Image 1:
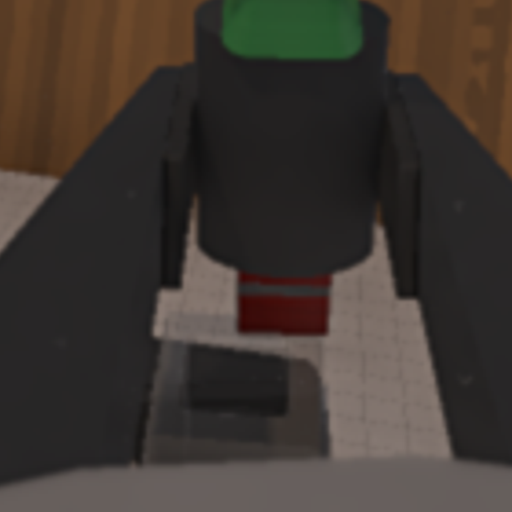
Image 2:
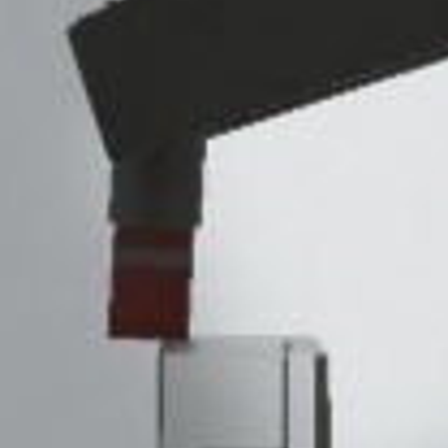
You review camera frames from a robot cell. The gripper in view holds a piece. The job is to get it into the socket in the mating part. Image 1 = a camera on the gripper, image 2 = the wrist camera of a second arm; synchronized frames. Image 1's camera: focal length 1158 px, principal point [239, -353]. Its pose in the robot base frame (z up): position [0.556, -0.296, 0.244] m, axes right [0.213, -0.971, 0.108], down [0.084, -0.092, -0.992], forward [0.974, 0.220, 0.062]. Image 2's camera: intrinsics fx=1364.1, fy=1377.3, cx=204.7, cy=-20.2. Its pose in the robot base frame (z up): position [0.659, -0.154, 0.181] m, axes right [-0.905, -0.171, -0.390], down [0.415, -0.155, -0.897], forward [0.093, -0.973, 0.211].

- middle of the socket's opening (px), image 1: [238, 375]
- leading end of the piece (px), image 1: [282, 306]
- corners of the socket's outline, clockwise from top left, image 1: [192, 338], [290, 345], [288, 414], [183, 406]
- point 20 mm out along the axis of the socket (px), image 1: [241, 225]
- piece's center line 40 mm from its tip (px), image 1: [291, 17]
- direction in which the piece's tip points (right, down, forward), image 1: [-0.01, 0.93, 0.38]
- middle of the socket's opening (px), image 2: [240, 344]
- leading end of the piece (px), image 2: [148, 335]
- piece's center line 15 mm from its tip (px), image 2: [158, 167]
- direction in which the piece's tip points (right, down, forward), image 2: [-0.06, 0.99, -0.15]
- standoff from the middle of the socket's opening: 0 mm
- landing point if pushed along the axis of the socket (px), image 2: [148, 339]
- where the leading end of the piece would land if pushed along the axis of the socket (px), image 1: [282, 309]
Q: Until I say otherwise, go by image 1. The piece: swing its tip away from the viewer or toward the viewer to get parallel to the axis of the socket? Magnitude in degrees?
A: toward, 3.2°
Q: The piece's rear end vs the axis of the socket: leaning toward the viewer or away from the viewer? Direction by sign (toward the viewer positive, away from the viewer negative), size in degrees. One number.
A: 3.2
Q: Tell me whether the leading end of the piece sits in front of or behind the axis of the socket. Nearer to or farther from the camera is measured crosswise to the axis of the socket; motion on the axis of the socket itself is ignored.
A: behind
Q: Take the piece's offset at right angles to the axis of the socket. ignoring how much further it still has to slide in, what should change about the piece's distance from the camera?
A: make it closer
